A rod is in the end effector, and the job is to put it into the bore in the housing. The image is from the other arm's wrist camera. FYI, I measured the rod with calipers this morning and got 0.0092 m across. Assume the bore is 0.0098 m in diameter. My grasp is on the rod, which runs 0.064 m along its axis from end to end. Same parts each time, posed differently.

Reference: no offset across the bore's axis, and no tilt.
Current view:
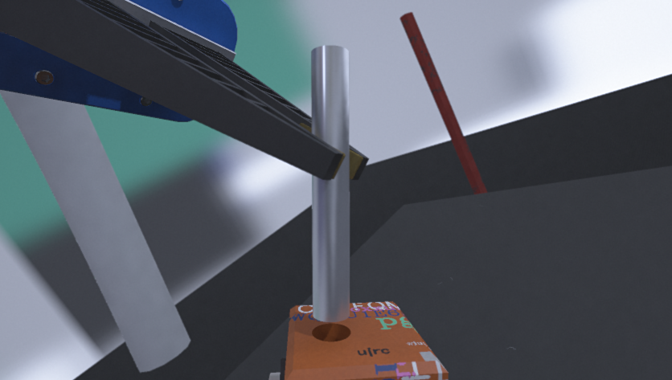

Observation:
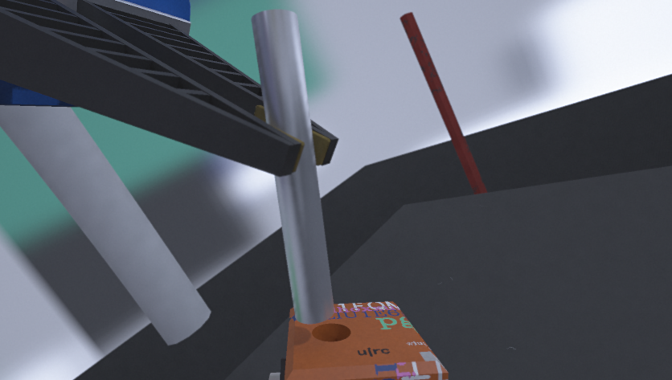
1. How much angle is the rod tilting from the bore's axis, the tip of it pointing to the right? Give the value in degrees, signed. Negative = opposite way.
7
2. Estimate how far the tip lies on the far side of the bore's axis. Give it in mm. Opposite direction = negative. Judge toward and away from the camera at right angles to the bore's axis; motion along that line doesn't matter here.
-5
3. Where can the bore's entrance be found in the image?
(331, 332)
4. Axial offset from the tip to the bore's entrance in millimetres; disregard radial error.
7 mm
